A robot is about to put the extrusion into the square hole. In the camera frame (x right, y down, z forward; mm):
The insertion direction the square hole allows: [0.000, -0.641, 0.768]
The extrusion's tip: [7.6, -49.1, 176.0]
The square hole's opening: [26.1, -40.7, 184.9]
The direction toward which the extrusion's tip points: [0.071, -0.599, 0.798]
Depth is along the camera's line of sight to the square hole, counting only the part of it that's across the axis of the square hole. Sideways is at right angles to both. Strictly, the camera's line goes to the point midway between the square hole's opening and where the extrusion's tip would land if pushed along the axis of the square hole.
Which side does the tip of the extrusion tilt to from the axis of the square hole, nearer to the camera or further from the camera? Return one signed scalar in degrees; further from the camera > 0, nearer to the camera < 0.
3.8
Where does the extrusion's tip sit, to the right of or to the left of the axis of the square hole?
left
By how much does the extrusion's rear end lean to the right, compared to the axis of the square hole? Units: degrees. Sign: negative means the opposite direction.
-3.4
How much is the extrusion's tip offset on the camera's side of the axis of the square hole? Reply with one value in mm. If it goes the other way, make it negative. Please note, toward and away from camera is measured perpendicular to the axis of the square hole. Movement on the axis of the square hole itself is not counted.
15.6
